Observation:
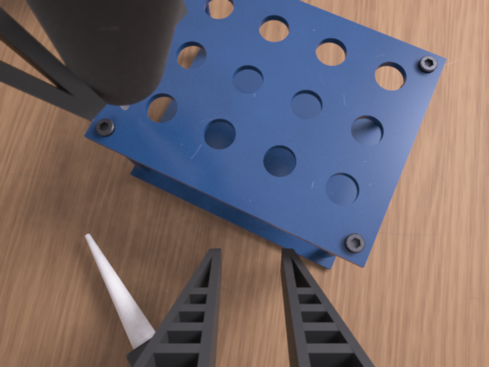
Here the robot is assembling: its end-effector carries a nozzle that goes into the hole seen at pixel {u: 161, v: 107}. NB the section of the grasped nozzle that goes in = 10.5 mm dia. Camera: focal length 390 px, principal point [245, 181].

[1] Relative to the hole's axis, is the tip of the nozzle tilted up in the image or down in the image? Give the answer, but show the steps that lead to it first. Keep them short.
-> Tip at [124, 107]
50 mm back along its center line: [118, 63]
If it were straight, that would be at [46, 3]
The difference has a component of 50.5 px down in the image
At about 4.42 px/mm, that's 50.5 / 4.42 = 11.4 mm
Its top leans asin(11.4 / 50) = 13° that way, so its tip points up in the image
=> Up
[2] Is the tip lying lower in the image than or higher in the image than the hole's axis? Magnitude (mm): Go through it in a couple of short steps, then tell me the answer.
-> Tip at [124, 107], hole at [161, 107]
Gap along the axis ≈ 5.7 mm
Pushed straight in, it lands at [130, 114]
Its miss has a component of 6.1 px down in the image
Scale that way ≈ 2.74 px/mm
Offset = 6.1 / 2.74 = 2.2 mm
=> Lower, 2.2 mm
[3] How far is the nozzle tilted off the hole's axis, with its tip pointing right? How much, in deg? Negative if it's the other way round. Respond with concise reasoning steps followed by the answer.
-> Tip at [124, 107]
50 mm back along its center line: [118, 63]
If it were straight, that would be at [46, 3]
The difference has a component of 69.7 px right
At about 4.94 px/mm, that's 69.7 / 4.94 = 14.1 mm
Its top leans asin(14.1 / 50) = 16° that way, so its tip points left
=> -16
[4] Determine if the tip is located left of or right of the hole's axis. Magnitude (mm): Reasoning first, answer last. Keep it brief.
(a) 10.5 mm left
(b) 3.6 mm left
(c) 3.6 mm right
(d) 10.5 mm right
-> Tip at [124, 107], hole at [161, 107]
Gap along the axis ≈ 5.7 mm
Pushed straight in, it lands at [130, 114]
Its miss has a component of 30.9 px left
Scale that way ≈ 2.93 px/mm
Offset = 30.9 / 2.93 = 10.5 mm
=> a
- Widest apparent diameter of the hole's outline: 32 px
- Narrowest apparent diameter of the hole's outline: 29 px
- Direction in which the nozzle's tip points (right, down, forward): [-0.27, -0.01, 0.96]
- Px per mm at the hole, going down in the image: 2.7
